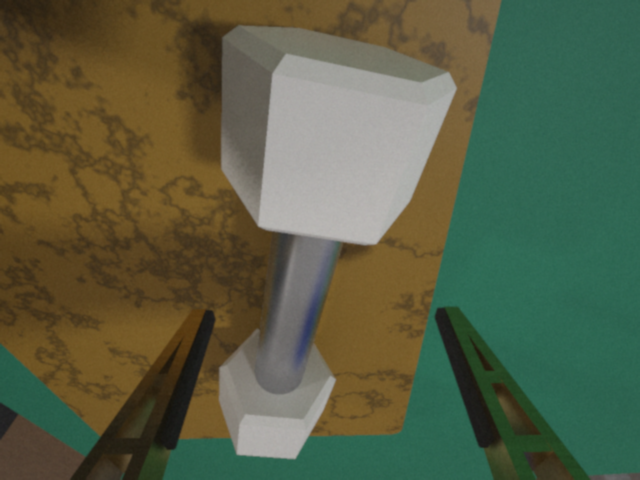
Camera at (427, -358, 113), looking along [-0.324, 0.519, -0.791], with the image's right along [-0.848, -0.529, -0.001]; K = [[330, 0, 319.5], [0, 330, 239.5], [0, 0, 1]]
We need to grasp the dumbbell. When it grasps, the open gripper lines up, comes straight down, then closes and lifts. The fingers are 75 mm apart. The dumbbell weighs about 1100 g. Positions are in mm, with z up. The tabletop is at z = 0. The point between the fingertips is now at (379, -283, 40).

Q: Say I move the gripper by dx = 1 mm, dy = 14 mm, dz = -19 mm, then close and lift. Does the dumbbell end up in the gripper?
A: Yes.

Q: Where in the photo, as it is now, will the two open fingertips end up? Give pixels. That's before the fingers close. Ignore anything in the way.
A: (211, 294) and (395, 292)
